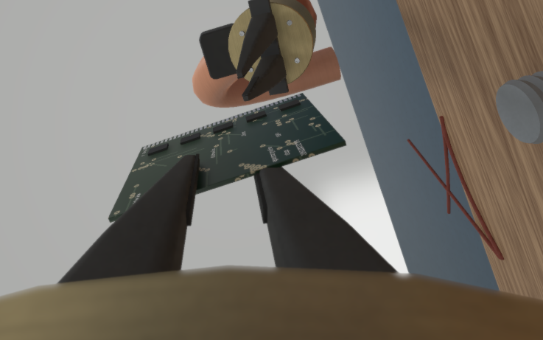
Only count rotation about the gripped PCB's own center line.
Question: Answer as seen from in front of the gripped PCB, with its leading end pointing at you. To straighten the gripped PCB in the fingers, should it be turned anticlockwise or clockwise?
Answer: Anticlockwise
